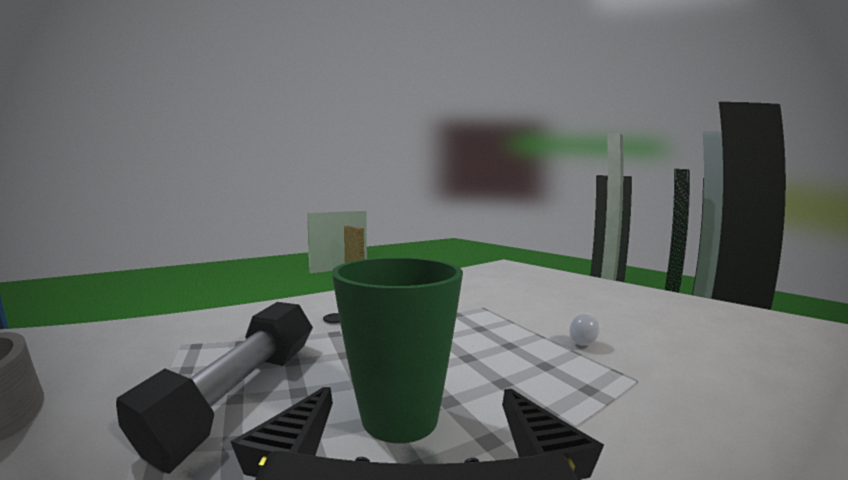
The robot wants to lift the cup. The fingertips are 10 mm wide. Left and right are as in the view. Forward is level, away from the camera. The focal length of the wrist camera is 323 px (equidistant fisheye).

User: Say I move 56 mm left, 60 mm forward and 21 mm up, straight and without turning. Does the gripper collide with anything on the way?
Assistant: Yes

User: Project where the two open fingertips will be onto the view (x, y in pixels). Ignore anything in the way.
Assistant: (274, 309) and (398, 315)

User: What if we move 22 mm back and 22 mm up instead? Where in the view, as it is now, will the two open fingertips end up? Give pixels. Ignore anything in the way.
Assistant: (313, 381) and (520, 383)

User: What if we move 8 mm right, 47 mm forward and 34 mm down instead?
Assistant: (366, 397) and (493, 397)

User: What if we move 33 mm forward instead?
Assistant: (345, 364) and (491, 365)

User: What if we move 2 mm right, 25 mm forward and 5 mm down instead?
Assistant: (347, 378) and (496, 379)

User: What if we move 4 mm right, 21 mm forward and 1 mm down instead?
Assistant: (348, 376) and (502, 377)

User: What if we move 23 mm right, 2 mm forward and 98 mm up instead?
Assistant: (371, 192) and (566, 198)

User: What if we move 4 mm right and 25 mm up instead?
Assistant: (335, 353) and (517, 354)

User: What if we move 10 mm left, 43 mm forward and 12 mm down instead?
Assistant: (335, 371) and (470, 374)
